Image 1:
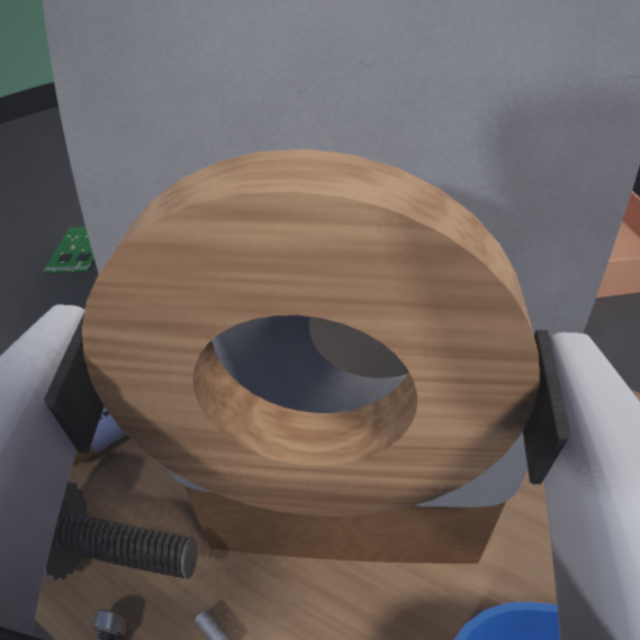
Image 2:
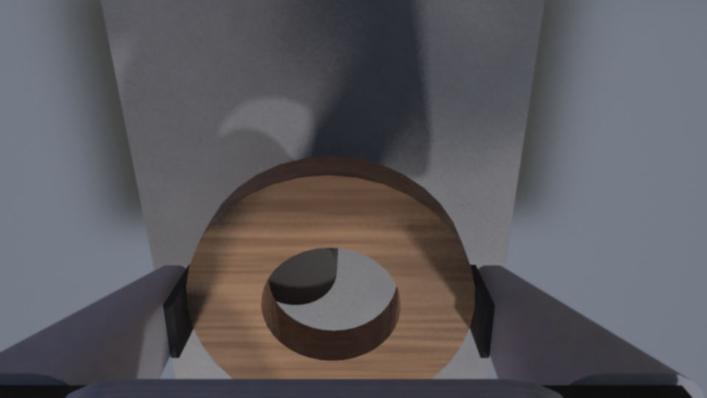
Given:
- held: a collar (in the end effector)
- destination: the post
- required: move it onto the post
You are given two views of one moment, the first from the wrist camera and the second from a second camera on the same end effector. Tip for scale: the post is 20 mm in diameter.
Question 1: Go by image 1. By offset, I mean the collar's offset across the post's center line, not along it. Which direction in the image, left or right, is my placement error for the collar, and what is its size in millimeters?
Left, 9.1 mm
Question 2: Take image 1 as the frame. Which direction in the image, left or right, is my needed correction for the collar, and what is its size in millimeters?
Right, 9.1 mm
